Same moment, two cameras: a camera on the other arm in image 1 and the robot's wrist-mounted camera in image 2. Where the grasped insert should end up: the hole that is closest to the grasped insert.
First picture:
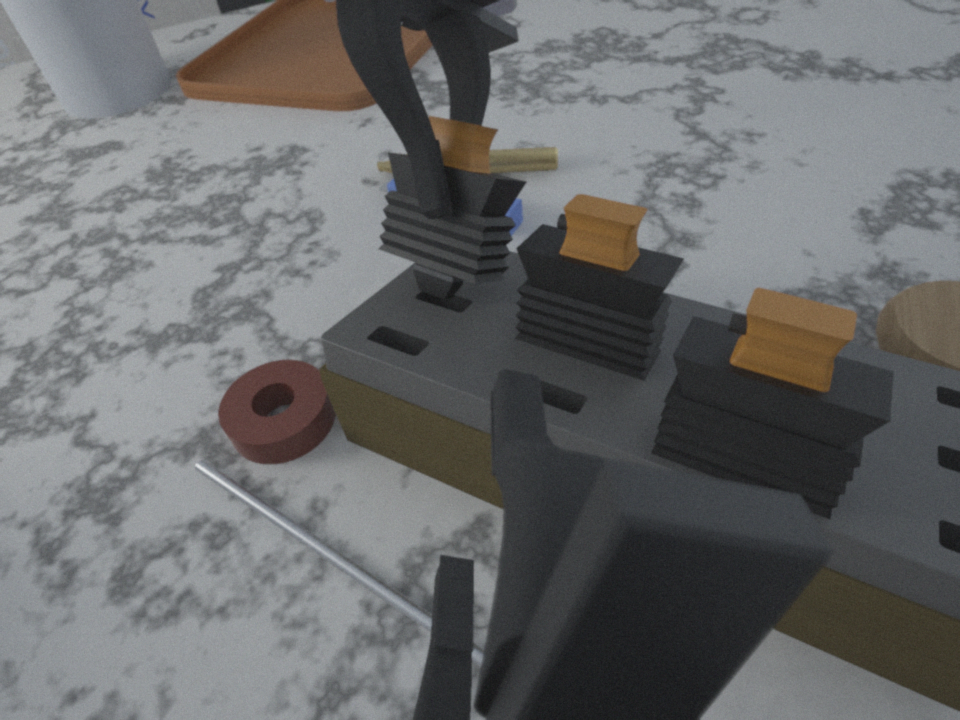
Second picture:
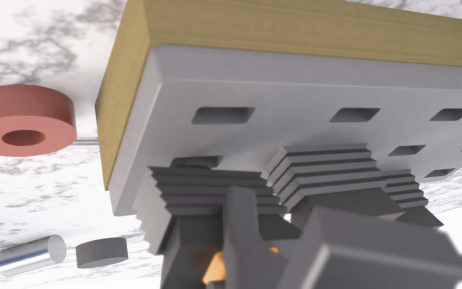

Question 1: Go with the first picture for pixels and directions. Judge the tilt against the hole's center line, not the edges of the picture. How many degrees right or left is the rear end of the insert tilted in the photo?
12° right.

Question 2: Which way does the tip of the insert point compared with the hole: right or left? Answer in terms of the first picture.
Left

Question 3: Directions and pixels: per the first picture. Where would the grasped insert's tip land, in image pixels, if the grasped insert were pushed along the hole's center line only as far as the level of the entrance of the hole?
(435,298)

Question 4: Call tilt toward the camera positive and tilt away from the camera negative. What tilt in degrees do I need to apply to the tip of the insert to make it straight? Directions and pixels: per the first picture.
-17°

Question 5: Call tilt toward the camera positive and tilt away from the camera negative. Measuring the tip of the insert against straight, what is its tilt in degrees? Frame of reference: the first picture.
+17°

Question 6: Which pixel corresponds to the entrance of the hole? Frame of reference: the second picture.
(196,163)

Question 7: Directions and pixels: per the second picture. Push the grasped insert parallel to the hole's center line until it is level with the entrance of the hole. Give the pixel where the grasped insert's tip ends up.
(188,164)

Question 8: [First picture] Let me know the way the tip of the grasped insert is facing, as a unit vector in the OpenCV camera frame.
[-0.18, 0.92, 0.35]

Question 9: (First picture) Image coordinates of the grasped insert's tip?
(435,293)

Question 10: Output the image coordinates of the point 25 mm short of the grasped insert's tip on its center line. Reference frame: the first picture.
(447,221)

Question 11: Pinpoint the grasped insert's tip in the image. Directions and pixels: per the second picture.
(189,169)

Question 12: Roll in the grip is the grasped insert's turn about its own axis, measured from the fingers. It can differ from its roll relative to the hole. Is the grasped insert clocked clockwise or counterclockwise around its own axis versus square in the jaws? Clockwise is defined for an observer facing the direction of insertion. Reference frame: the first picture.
Clockwise

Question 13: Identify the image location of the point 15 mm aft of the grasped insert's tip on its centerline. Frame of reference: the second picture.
(205,198)

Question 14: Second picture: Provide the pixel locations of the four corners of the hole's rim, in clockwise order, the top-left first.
(173,157), (225,155), (217,167), (166,171)

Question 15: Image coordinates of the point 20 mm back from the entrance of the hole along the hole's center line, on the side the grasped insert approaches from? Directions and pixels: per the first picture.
(441,247)

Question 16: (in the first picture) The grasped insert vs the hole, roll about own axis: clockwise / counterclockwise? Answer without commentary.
Clockwise

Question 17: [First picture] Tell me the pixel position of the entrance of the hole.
(443,299)

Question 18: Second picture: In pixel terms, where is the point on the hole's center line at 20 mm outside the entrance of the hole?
(211,214)

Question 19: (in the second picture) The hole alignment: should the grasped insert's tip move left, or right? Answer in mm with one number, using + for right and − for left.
2.9

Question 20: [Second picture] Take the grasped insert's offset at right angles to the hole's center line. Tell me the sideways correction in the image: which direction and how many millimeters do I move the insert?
Right, 2.9 mm
